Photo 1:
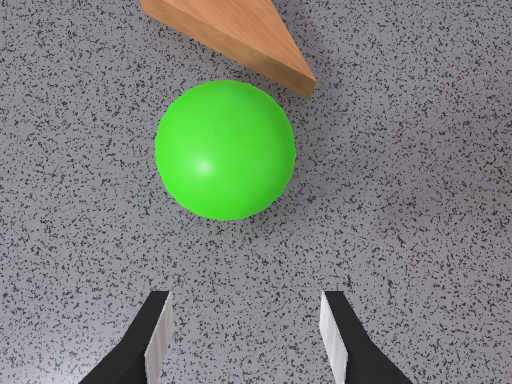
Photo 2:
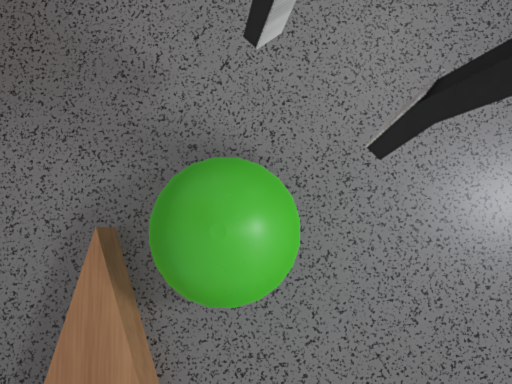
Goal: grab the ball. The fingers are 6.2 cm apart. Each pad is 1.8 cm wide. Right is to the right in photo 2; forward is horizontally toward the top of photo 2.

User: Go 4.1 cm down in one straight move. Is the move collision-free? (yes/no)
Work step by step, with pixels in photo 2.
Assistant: Path of the gripper's tip: (321, 87) to (307, 116)
Height above the table: 6.1 cm to 2.0 cm
Nothing is in the way.
Answer: yes
